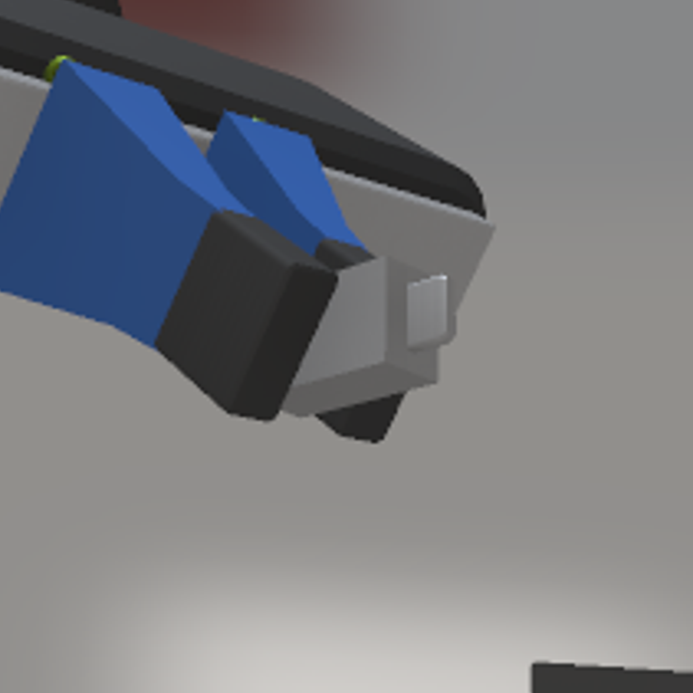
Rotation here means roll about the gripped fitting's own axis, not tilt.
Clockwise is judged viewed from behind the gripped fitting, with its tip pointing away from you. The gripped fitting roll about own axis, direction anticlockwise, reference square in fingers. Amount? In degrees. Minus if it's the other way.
7

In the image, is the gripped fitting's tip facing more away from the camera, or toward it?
toward
